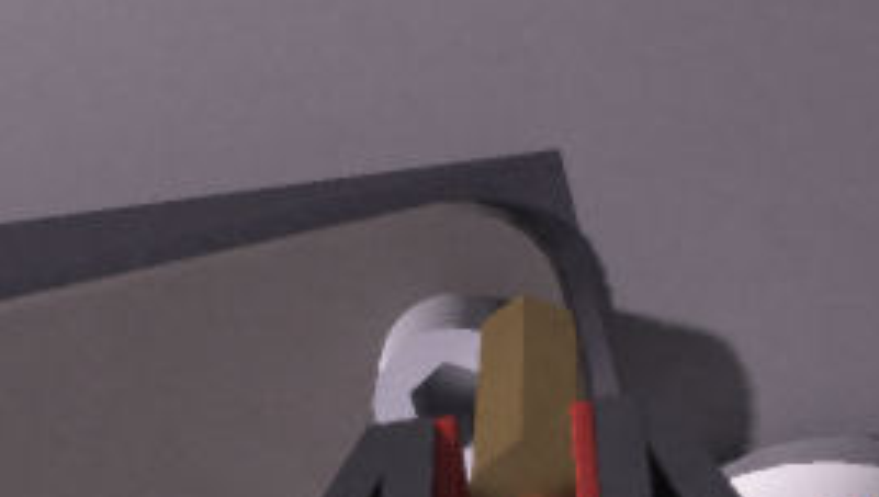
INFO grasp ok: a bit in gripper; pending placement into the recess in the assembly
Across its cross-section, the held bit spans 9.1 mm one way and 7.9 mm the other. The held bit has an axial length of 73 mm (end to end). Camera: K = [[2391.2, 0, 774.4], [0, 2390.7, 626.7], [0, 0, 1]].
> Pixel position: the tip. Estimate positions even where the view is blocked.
[531, 341]
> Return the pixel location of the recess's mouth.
[456, 406]
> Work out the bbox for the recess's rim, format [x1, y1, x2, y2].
[411, 363, 500, 448]
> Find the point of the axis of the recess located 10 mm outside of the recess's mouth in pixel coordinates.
[452, 440]
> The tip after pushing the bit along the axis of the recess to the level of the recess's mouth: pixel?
[531, 257]
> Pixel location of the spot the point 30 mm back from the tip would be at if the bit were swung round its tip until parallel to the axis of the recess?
[530, 461]
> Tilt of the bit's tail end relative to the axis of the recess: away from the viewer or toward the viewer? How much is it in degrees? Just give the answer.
0°
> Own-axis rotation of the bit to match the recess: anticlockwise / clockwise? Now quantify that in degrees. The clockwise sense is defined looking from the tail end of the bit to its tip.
Anticlockwise, 6°
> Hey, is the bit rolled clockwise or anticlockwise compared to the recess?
Clockwise
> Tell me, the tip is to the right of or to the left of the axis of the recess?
Right
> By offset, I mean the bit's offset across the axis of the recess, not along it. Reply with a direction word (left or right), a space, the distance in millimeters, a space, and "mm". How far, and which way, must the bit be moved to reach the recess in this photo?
left 6.5 mm
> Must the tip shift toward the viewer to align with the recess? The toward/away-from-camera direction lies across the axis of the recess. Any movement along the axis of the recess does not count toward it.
No
